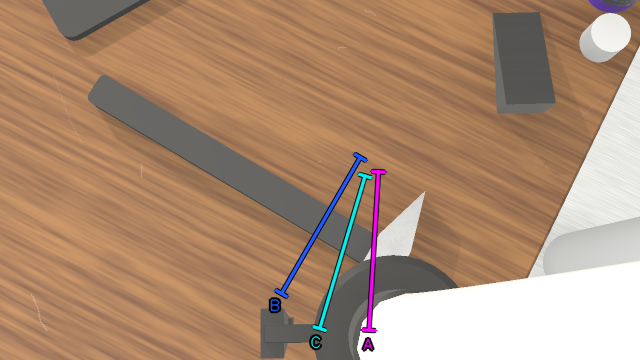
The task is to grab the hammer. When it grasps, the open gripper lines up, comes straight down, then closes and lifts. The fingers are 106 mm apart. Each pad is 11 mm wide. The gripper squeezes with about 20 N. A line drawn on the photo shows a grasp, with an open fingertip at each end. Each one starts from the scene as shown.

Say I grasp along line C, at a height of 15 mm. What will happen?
It's held firmly, and lifts cleanly.

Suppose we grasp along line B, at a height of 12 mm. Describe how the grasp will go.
It's held firmly, and lifts cleanly.
